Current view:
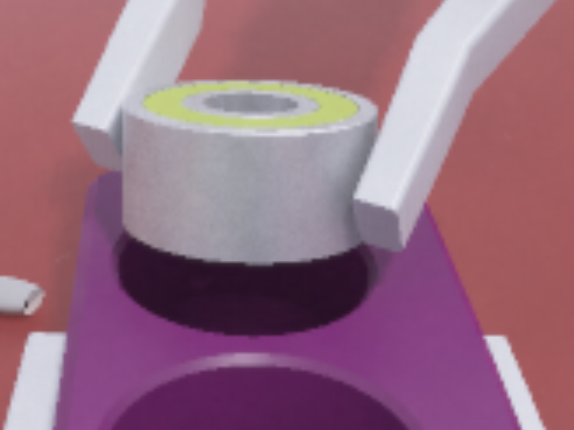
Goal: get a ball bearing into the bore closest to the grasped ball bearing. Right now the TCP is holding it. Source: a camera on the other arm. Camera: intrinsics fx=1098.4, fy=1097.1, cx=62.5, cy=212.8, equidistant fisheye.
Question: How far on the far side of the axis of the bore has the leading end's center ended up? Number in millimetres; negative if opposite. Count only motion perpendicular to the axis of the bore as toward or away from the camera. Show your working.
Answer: Leading end at (247, 220), bore at (244, 260)
Gap along the axis ≈ 5.4 mm
Pushed straight in, it lands at (245, 251)
Its miss has a component of 8.8 px further from the camera
Scale that way ≈ 3.36 px/mm
Offset = 8.8 / 3.36 = 2.6 mm
Final answer: 2.6

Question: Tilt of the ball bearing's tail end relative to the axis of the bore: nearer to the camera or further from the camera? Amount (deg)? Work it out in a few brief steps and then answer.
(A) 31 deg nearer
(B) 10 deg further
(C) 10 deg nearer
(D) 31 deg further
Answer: If it were straight, the ball bearing would be seen about 62° from end-on
It's seen about 72° from end-on
Its tail end leans 72 - 62 = 10° further from the camera, so its leading end points nearer to the camera
Final answer: B

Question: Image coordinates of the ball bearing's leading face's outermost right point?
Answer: (370, 224)

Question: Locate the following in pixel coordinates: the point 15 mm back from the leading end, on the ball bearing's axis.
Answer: (250, 121)

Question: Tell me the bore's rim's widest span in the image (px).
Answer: 252 px

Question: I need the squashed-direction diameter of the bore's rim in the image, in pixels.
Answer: 128 px

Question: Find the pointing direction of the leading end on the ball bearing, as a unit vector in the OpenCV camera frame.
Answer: [0.02, 0.95, 0.30]

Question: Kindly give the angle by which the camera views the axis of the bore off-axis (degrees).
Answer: 60 deg

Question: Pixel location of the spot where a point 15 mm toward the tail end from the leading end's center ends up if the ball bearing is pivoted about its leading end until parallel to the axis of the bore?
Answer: (251, 127)
